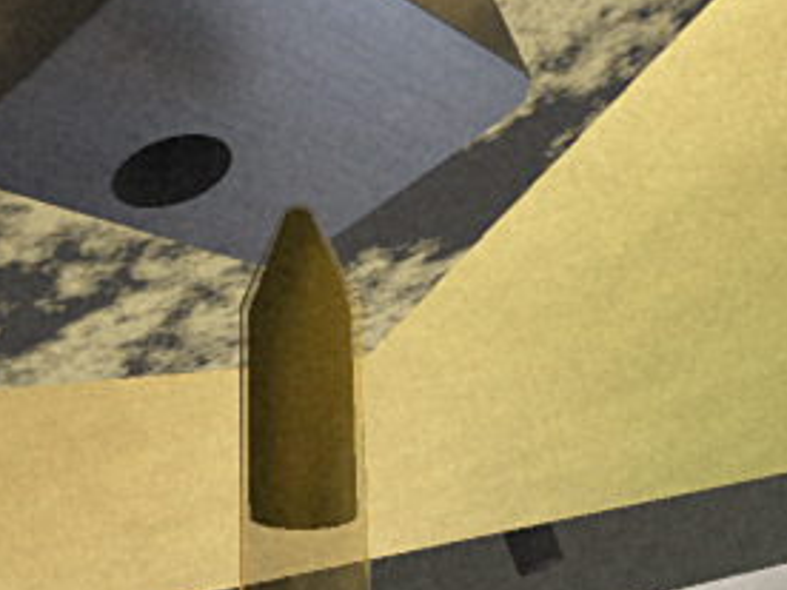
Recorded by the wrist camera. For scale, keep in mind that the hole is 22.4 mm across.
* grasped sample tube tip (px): (298, 210)
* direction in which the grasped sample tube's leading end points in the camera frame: [0.00, -0.94, 0.33]
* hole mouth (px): (172, 172)
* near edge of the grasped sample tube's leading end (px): (296, 203)
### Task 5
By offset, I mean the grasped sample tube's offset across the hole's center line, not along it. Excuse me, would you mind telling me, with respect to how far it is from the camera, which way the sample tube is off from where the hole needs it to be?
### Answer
Too near the camera
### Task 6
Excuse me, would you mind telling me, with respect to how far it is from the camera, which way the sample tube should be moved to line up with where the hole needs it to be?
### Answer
Farther from the camera
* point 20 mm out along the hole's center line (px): (203, 268)
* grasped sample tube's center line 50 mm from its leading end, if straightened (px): (394, 474)
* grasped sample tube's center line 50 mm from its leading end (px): (302, 492)
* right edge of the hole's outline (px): (231, 151)
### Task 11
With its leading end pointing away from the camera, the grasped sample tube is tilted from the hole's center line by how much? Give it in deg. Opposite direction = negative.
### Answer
0
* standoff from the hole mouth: 16.6 mm
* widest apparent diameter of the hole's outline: 125 px
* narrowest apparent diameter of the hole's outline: 67 px
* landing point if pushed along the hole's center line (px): (269, 131)
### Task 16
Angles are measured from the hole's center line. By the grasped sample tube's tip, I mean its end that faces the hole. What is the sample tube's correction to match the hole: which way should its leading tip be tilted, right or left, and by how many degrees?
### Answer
Left, 17 degrees
